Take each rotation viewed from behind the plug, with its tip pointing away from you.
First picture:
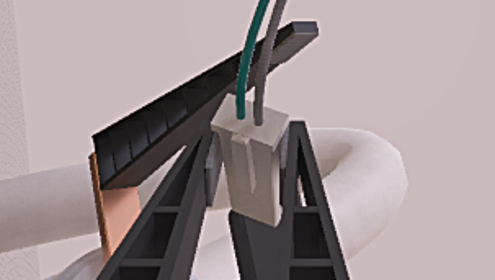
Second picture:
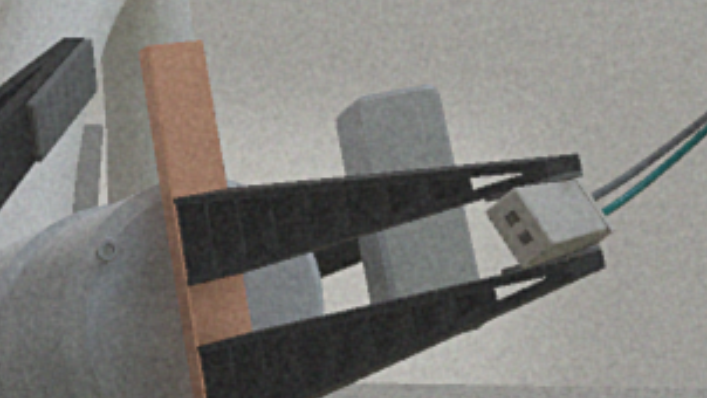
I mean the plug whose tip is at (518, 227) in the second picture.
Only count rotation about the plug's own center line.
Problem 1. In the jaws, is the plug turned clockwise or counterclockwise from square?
clockwise
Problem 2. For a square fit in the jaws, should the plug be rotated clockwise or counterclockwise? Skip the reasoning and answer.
counterclockwise
